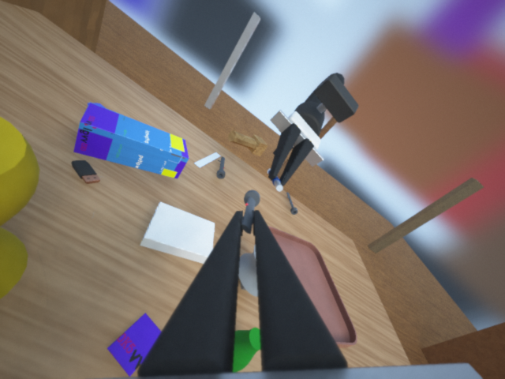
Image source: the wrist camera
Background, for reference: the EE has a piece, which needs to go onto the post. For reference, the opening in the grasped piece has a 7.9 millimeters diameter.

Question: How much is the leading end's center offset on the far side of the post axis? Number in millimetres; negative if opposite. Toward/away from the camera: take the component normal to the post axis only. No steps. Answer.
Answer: +1.6
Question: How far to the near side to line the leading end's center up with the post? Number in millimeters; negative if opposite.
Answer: +1.6
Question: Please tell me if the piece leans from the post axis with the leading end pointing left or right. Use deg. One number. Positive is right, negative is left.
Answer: +3
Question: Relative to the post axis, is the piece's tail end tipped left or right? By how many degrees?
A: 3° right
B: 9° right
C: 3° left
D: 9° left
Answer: C
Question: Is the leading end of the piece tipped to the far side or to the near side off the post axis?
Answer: far side
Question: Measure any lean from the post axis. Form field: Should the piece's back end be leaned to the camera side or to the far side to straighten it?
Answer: The back end should be leaned 3° to the far side.
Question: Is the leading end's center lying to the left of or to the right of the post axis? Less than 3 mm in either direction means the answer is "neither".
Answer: left
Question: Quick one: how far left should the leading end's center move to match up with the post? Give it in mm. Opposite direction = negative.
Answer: -31.8
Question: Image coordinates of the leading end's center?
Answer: (252, 197)
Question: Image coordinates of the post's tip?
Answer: (279, 188)
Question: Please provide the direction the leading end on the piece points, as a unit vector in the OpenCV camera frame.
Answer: [0.05, -0.25, 0.97]
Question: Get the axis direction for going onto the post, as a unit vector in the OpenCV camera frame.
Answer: [-0.02, -0.29, 0.96]
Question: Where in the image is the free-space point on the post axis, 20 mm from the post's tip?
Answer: (282, 193)
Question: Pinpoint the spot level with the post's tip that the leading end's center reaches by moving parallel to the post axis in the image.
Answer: (252, 197)
